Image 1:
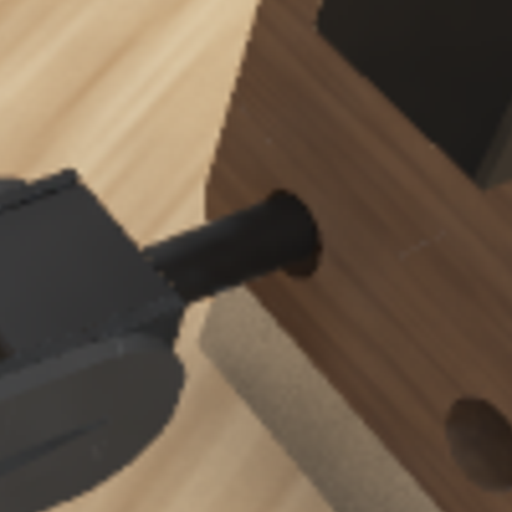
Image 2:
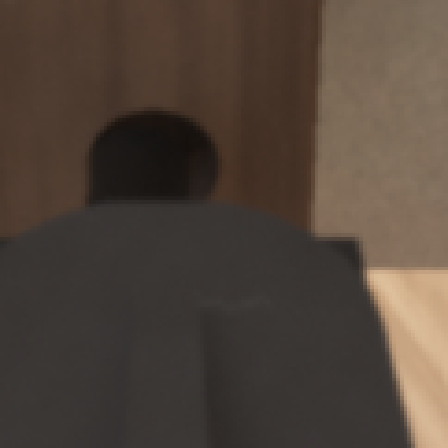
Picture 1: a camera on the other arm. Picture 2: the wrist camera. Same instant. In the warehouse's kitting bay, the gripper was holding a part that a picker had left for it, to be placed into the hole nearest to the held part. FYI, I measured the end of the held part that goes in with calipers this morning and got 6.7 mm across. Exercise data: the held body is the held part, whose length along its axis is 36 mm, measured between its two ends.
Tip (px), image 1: [291, 227]
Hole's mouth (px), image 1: [290, 235]
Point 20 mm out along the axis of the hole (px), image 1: [114, 302]
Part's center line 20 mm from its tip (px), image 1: [115, 296]
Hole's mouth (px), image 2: [153, 166]
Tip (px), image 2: [137, 168]
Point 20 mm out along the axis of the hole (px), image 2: [150, 371]
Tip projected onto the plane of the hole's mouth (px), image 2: [137, 166]
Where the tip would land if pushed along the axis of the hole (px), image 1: [292, 227]

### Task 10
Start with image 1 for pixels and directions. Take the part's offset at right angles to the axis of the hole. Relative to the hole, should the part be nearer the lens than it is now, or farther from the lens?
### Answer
Farther

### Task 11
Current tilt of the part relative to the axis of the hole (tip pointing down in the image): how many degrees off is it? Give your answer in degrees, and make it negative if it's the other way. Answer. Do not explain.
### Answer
0

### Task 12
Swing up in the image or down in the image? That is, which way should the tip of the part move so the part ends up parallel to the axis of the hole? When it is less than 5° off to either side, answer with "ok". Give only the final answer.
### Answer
ok
